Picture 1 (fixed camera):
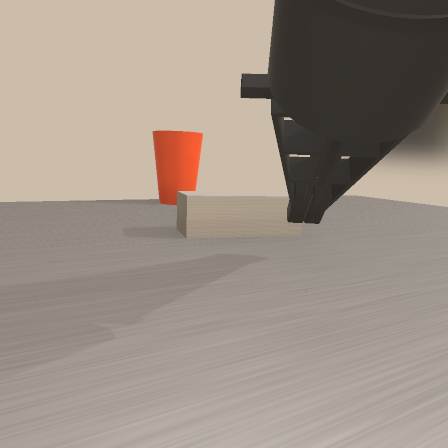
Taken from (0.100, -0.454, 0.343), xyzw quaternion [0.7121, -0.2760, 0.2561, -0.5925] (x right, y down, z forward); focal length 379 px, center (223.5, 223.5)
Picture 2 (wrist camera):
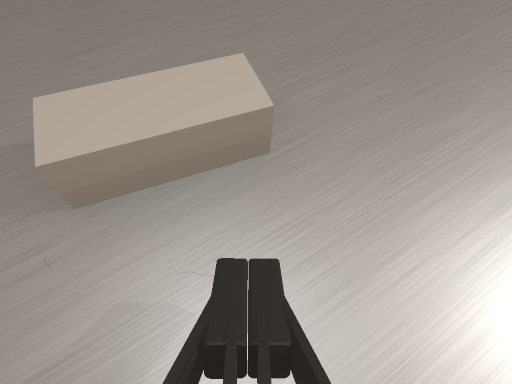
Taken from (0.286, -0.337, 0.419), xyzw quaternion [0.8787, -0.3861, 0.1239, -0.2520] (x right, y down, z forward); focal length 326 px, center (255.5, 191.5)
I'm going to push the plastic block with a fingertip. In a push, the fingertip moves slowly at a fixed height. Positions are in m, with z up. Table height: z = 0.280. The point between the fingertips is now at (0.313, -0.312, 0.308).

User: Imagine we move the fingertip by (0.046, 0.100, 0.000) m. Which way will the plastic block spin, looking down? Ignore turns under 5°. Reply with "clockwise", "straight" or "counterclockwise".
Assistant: counterclockwise

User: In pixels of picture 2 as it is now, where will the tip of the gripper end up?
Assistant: (166, 79)

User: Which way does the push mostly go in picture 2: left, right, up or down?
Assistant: up

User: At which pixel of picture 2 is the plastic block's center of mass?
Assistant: (162, 127)

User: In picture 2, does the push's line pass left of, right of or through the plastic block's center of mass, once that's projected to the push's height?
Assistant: Right of it
